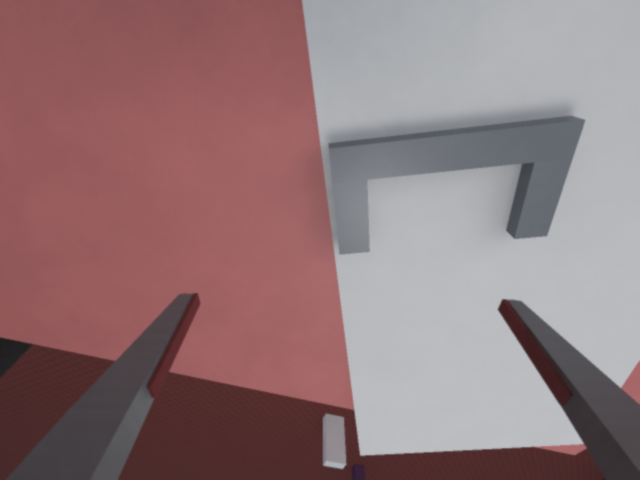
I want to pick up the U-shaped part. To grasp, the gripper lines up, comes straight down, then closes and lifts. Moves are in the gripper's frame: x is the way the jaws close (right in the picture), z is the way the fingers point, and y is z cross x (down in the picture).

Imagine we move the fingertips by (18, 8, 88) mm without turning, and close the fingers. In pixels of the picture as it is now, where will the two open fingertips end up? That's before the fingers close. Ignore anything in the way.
(287, 200) and (451, 203)

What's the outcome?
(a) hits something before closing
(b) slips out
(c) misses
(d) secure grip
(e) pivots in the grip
c

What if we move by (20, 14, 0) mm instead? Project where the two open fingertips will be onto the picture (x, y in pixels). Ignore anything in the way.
(266, 329) and (543, 334)

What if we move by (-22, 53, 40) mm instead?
(203, 319) and (385, 322)

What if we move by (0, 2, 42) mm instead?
(233, 232) and (450, 236)

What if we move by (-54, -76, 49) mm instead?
(33, 2) and (332, 9)
